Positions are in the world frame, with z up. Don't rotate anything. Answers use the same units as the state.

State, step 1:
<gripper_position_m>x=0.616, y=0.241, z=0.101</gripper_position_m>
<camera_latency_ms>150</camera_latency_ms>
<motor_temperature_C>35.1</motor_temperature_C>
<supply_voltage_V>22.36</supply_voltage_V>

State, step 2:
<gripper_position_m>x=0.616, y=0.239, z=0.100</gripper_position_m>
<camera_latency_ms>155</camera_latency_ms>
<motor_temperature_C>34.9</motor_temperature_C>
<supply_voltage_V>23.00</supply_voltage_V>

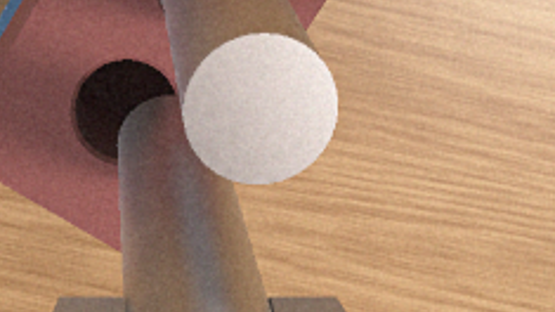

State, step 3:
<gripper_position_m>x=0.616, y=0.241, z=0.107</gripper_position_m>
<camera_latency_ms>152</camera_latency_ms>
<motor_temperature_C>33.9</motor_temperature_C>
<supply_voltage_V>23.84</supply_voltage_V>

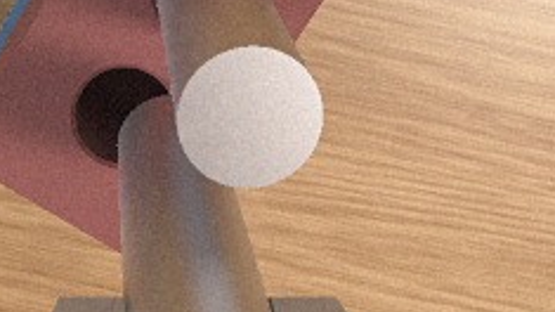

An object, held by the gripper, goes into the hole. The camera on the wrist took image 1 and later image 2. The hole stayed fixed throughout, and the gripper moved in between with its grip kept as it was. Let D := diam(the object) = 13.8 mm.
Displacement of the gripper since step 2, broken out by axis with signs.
x=0.000, y=0.002, z=0.007
